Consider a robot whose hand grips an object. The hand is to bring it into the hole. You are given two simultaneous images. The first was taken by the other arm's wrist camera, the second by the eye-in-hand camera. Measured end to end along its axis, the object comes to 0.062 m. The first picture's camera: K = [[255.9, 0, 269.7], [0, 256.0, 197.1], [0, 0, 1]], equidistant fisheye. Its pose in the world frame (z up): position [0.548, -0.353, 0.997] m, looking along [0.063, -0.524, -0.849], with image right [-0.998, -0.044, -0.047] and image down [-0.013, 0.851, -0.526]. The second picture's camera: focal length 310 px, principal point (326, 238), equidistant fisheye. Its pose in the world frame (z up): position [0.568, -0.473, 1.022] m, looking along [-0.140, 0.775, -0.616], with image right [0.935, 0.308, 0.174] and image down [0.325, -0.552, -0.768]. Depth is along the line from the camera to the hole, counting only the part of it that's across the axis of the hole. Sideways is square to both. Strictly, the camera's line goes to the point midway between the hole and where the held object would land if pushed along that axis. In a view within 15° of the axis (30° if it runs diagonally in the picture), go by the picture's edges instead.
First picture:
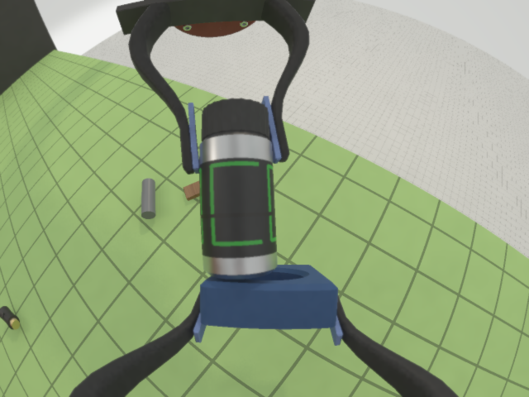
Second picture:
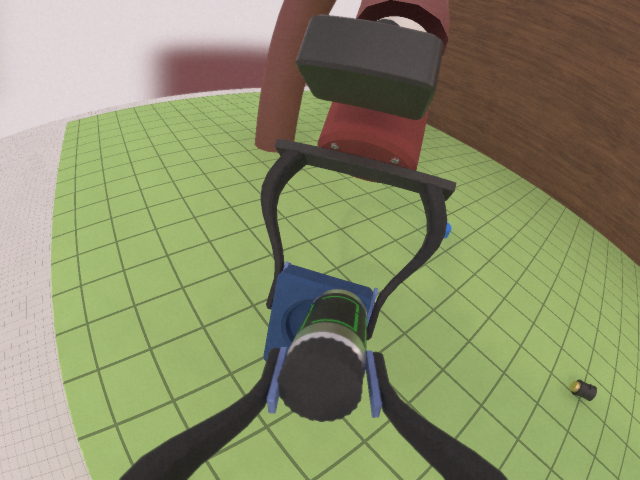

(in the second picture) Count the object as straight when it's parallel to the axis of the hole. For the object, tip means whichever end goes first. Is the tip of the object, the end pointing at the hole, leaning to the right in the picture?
No
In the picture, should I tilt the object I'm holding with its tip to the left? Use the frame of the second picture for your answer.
No
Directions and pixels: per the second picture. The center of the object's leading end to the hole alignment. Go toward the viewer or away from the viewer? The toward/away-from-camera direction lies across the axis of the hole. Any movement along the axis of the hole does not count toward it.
Away
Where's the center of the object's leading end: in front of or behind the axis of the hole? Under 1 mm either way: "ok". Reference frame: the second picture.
In front
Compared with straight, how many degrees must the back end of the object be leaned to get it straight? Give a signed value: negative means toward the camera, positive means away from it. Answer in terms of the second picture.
+4°
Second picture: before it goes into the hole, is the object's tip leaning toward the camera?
no
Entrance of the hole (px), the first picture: (266, 272)
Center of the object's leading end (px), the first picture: (240, 271)
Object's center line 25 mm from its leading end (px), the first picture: (237, 205)
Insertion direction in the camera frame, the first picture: [-0.02, 0.99, -0.14]
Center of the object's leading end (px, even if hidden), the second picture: (338, 315)
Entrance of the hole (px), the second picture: (314, 331)
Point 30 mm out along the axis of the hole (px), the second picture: (297, 363)
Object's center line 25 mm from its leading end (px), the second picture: (332, 338)
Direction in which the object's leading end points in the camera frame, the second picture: [0.13, -0.15, 0.98]
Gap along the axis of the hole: 2.4 mm
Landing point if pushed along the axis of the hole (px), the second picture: (339, 312)
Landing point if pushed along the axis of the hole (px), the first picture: (240, 277)
